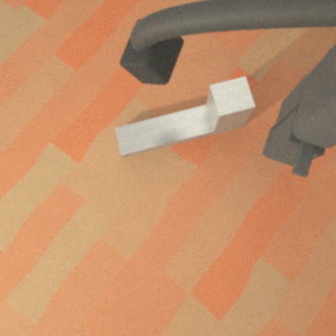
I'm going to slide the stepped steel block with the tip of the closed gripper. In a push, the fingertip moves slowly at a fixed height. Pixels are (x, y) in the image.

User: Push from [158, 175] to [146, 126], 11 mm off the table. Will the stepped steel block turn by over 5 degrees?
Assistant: Yes.

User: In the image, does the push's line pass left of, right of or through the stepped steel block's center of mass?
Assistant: Left of it

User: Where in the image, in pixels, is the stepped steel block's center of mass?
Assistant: [201, 118]

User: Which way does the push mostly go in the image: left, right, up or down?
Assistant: up
